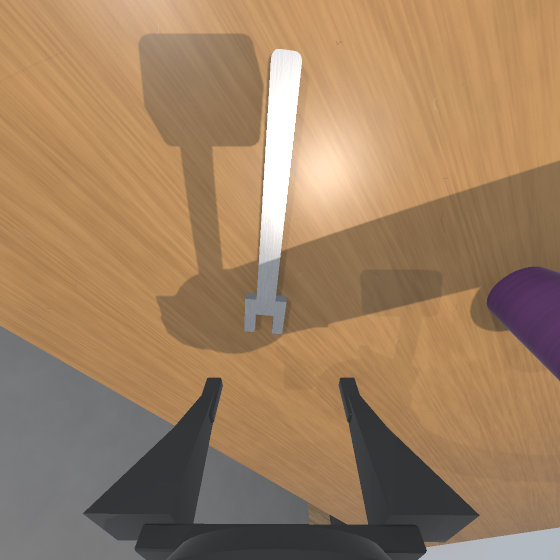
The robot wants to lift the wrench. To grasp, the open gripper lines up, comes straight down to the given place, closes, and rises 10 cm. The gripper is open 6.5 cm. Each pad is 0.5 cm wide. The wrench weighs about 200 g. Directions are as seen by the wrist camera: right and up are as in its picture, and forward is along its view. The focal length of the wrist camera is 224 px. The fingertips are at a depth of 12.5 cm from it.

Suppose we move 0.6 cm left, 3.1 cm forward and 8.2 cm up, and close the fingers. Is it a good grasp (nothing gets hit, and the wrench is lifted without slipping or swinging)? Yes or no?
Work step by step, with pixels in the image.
Open fingertips: (225, 243) and (319, 242)
Their height above the table: 0.5 cm
Way in: clear.
The fingers overlap it by 0.4 cm from their tips.
Width at the pads: 1.4 cm
Once gripped, the pads press on it about 5° from head-on.
Weight: about 200 g
Center of mass: (270, 242), 0.1 cm horizontally from the middle of where it's gripped
The pads can hold that.
Answer: Yes

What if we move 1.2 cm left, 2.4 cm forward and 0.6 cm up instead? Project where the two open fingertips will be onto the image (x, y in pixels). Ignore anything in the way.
(213, 355) and (311, 355)

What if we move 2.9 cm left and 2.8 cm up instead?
(171, 330) and (287, 330)

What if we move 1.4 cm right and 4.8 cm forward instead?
(256, 353) and (340, 353)

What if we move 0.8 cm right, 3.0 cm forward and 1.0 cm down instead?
(244, 377) and (338, 377)
